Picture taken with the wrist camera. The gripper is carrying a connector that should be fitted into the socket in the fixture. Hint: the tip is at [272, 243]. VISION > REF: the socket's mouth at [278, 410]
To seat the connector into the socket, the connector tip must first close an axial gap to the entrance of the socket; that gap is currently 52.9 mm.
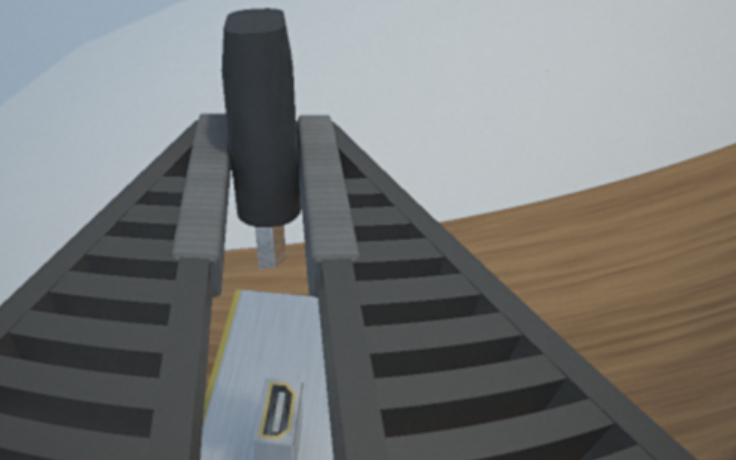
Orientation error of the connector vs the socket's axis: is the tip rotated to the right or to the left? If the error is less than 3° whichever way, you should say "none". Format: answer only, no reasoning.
none

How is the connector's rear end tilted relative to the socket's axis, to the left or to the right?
left

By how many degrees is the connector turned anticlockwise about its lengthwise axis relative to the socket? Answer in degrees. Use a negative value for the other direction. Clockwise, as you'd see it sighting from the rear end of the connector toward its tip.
10

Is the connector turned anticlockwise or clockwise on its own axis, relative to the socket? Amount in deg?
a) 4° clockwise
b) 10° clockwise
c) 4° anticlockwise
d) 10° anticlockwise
d
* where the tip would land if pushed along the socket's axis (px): [278, 399]
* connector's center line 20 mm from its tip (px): [264, 141]
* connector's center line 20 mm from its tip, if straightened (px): [269, 146]

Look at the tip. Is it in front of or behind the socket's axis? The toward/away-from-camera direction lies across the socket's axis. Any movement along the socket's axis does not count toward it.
behind

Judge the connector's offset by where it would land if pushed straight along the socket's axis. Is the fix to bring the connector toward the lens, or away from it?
Toward the lens, 3.0 mm.

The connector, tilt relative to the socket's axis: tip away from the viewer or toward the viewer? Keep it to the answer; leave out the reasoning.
toward
